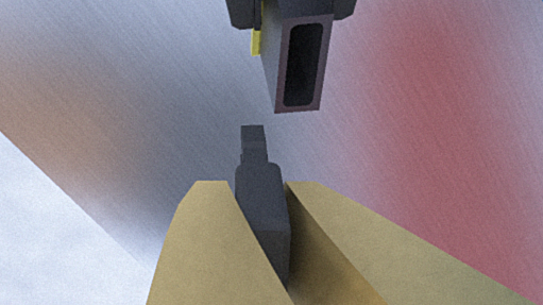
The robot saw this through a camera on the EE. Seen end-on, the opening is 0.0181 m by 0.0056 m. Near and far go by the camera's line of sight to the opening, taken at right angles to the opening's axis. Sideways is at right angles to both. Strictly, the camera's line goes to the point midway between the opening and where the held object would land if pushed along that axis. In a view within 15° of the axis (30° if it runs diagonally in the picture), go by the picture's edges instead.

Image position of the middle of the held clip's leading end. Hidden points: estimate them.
(251, 160)

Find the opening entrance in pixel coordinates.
(302, 67)

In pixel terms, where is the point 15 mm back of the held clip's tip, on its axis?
(255, 201)

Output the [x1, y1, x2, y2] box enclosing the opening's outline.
[282, 22, 323, 106]

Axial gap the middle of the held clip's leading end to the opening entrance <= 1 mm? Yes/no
no

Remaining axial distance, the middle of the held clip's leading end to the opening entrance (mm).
6.7 mm

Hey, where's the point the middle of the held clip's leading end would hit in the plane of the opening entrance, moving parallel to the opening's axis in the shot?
(246, 137)

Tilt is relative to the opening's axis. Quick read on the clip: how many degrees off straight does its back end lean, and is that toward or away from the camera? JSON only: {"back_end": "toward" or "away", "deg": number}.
{"back_end": "toward", "deg": 17}

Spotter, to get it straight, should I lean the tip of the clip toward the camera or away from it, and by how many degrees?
Toward the camera, 17°

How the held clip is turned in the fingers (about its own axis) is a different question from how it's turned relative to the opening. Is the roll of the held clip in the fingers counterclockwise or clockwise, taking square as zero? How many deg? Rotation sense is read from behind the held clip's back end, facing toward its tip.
5° counterclockwise

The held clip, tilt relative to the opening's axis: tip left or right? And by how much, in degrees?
1° right

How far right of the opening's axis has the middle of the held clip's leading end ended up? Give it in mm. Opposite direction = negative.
-12.7

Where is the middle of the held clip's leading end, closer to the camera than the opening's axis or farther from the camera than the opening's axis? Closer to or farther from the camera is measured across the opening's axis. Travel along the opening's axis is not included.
farther
